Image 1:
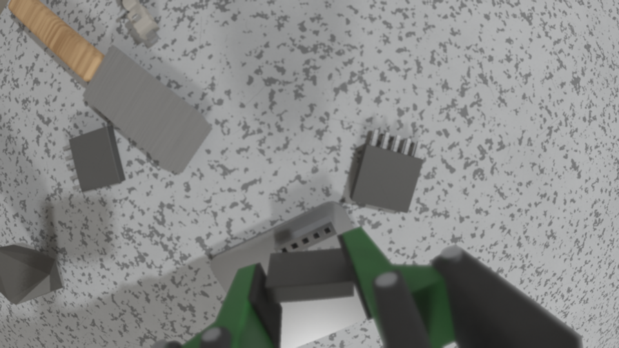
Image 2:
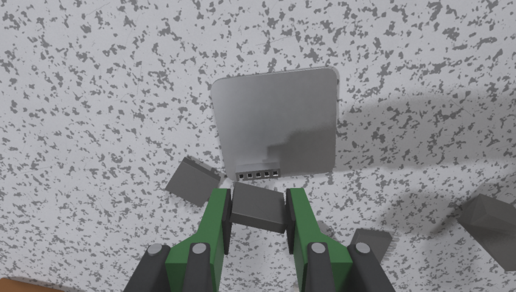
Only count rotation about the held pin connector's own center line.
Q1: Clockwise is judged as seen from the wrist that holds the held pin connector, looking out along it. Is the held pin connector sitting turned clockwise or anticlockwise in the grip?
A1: clockwise
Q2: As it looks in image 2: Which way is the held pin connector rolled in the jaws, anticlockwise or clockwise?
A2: clockwise
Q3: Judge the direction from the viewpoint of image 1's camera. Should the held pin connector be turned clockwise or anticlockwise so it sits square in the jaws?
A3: anticlockwise
